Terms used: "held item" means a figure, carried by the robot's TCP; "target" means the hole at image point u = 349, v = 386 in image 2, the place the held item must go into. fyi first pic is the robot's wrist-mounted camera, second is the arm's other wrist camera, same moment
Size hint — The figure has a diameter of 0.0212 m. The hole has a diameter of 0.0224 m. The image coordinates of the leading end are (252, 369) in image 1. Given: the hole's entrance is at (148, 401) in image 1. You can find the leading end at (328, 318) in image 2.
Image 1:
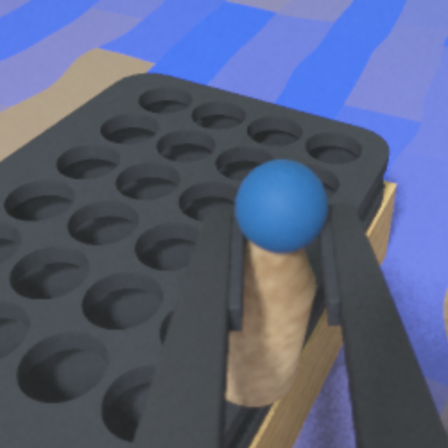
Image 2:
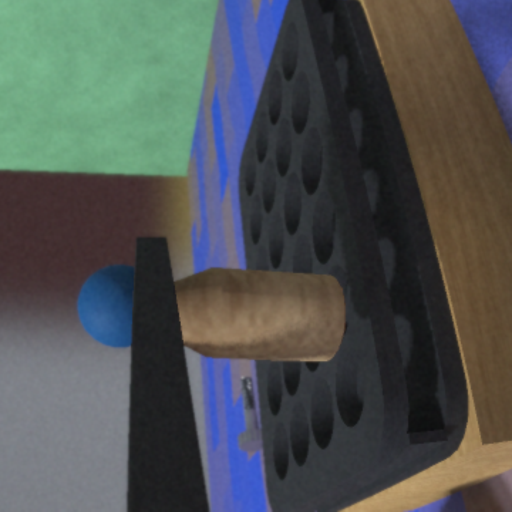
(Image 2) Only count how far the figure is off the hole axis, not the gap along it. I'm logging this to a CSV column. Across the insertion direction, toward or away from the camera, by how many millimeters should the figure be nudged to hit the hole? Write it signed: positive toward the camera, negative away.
-17.5

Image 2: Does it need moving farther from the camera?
Yes.

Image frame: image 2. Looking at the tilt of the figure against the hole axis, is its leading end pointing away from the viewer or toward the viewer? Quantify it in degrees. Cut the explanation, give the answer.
Away, 5°

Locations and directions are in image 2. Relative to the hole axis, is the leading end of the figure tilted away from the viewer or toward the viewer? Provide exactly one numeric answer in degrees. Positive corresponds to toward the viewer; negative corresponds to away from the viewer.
-5

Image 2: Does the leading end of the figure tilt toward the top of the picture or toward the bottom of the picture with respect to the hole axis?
Down

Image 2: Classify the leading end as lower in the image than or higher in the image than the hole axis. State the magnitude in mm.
Higher, 18.0 mm

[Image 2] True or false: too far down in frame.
False
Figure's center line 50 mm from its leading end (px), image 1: (281, 209)
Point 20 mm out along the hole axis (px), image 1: (144, 344)
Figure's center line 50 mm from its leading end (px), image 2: (123, 306)
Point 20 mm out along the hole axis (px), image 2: (278, 390)
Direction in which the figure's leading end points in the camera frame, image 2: [0.97, 0.11, 0.20]
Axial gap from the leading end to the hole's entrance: 11.8 mm
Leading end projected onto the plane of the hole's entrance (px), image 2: (372, 317)
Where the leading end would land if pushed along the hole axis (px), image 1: (250, 401)
